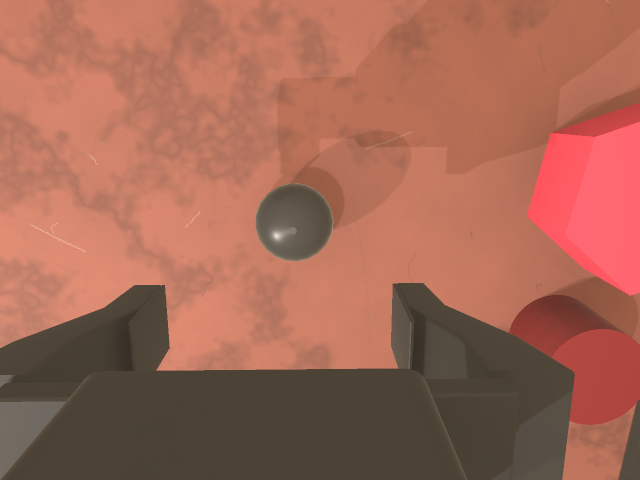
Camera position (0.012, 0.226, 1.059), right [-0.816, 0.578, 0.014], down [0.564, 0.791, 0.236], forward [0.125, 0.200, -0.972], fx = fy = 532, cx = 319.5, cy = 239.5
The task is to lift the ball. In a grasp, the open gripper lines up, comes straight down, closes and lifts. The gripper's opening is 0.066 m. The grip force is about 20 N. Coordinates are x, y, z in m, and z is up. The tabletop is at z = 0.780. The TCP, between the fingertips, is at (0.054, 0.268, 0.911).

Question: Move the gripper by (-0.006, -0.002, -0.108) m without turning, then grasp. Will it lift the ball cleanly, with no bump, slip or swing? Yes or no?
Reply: Yes
